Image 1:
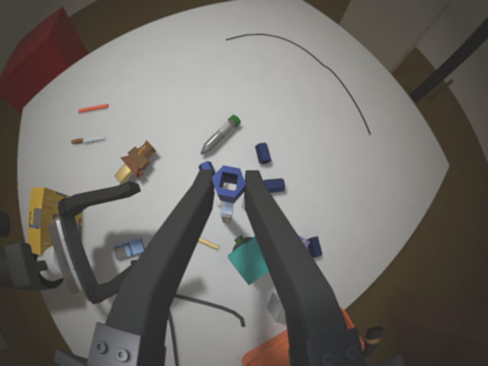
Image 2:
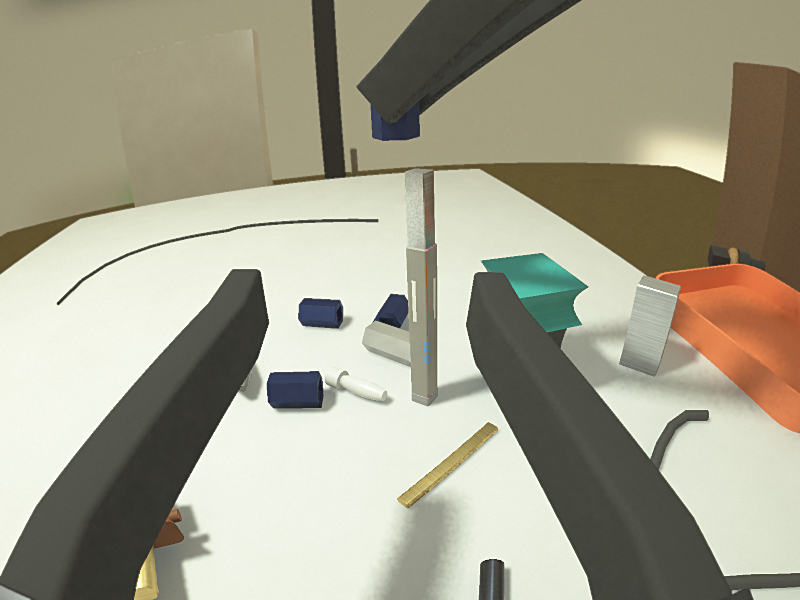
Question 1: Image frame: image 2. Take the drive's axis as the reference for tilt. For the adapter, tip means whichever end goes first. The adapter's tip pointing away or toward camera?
away
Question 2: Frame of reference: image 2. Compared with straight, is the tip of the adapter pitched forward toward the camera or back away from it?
The tip is pitched back away from the camera.
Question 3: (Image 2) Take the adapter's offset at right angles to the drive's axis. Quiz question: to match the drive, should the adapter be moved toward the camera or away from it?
Toward it
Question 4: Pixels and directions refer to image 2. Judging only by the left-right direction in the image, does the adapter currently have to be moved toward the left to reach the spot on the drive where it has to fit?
No
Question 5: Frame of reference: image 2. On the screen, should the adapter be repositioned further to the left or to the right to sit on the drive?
It should be repositioned further to the right.
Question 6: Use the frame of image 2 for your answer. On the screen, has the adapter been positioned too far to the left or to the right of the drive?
It has been positioned too far to the left.
